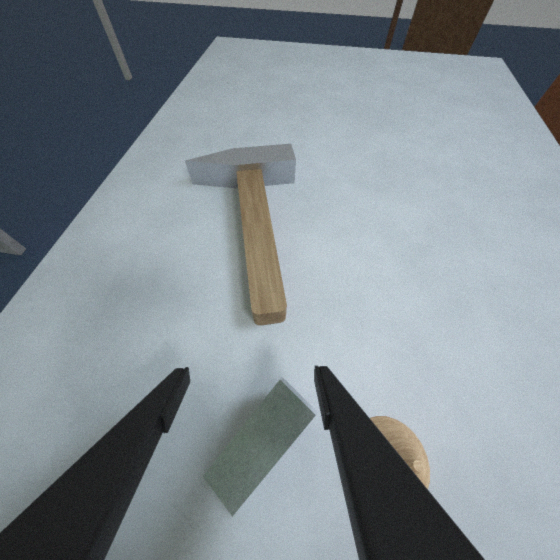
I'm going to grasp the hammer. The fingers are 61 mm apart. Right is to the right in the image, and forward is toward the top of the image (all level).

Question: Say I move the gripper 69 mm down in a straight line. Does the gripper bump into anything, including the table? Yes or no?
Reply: Yes
